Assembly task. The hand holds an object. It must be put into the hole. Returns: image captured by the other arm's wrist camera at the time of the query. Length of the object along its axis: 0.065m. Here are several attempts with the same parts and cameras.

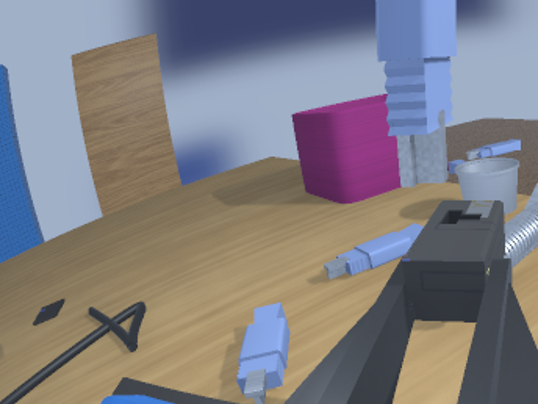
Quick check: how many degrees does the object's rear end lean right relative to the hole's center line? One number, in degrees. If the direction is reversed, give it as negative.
0

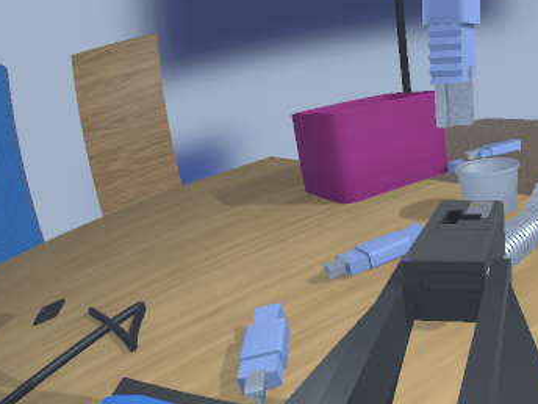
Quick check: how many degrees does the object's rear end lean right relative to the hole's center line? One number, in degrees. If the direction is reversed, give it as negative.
0

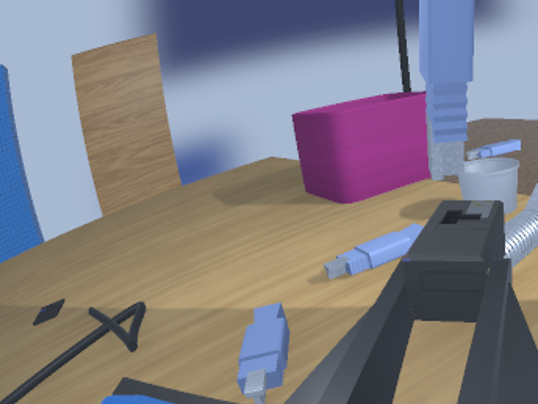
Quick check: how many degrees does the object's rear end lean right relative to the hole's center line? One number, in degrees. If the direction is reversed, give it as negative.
2

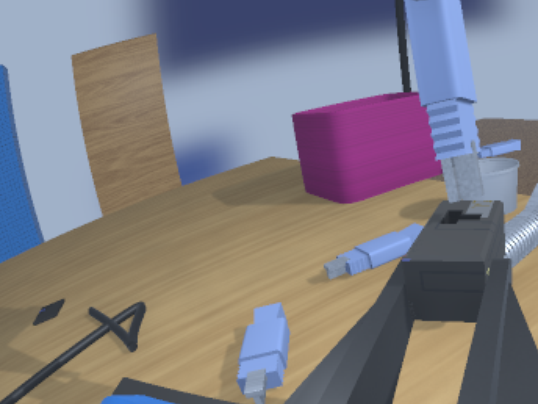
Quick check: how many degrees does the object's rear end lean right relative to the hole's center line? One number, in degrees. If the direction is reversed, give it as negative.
-7

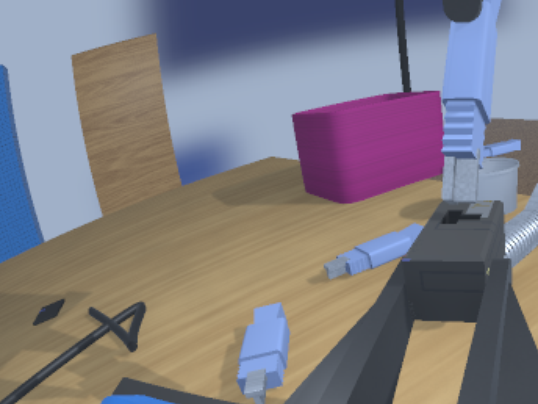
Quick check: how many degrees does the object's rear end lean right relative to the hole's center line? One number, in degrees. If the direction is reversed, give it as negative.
7

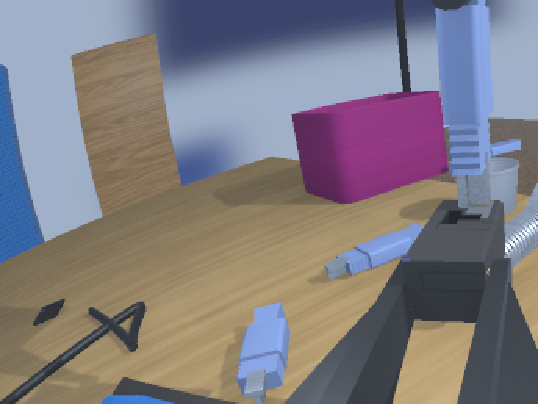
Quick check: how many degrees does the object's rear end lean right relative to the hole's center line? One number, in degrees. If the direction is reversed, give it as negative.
-1

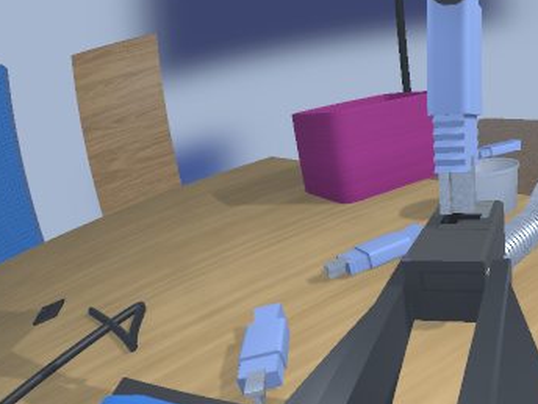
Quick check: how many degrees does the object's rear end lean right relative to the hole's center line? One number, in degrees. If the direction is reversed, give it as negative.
1
